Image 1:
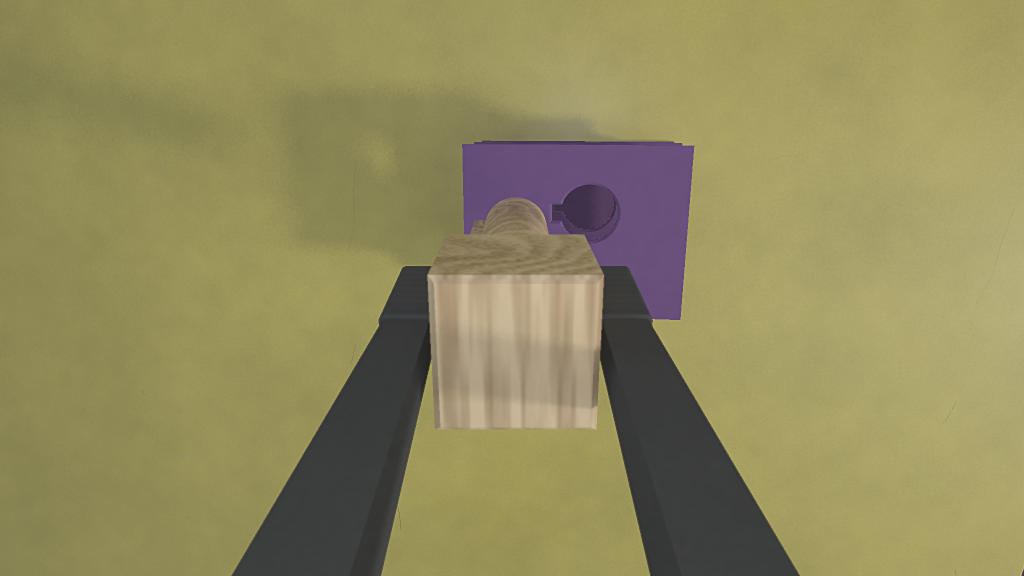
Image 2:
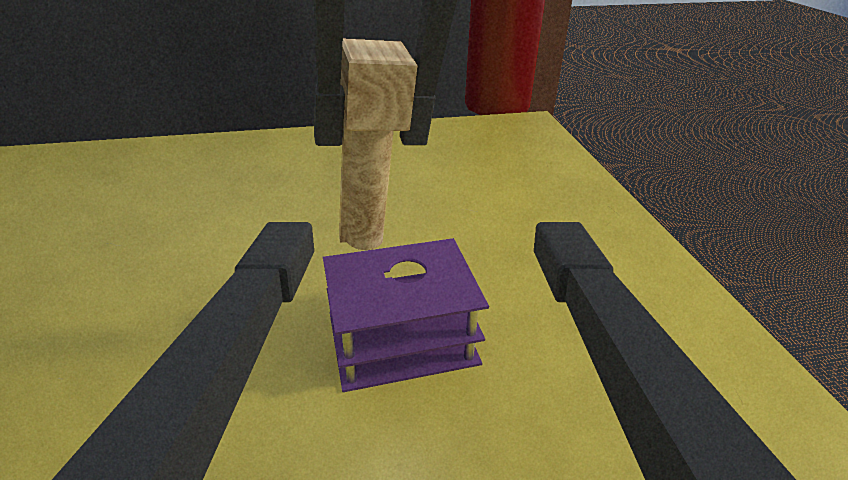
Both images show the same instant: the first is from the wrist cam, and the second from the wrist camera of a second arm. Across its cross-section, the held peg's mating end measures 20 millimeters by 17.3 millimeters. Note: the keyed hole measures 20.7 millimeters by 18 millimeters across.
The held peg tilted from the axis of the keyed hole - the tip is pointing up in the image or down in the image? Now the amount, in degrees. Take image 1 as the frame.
up, 3 deg
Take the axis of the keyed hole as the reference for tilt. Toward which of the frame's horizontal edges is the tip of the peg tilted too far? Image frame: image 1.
Toward the top edge
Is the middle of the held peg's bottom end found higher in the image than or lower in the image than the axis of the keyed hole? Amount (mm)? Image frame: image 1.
lower, 0.9 mm
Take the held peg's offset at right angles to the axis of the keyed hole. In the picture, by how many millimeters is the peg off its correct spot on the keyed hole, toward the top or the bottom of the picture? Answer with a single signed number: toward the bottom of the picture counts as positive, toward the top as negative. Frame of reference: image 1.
+0.9 mm
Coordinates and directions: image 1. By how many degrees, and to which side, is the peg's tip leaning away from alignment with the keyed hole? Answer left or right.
6 degrees, left
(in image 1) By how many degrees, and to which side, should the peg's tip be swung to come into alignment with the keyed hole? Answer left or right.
6 degrees, right
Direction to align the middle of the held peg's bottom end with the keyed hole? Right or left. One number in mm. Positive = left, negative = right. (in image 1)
-20.8
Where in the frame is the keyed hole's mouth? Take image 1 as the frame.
[589, 213]
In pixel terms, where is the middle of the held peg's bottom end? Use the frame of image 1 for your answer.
[515, 227]
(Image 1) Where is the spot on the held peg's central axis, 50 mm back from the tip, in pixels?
[515, 281]
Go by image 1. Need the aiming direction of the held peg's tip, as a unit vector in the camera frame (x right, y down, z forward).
[0.00, -0.31, 0.95]
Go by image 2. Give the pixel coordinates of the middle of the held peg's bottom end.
[364, 239]
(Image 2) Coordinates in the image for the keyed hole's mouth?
[407, 270]
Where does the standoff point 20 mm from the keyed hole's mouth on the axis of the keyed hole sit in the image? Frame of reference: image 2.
[407, 237]
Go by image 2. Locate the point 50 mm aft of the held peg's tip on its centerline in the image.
[371, 141]
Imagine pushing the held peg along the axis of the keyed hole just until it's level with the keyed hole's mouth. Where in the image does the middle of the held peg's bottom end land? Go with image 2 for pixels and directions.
[366, 277]
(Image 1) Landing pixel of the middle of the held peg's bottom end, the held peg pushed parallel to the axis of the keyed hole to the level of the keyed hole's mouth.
[523, 215]
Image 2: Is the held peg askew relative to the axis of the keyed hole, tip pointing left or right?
left
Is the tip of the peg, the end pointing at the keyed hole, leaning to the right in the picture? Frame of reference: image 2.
No
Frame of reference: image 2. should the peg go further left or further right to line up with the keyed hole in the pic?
further right
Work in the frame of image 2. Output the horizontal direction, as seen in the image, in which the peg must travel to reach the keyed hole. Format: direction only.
right
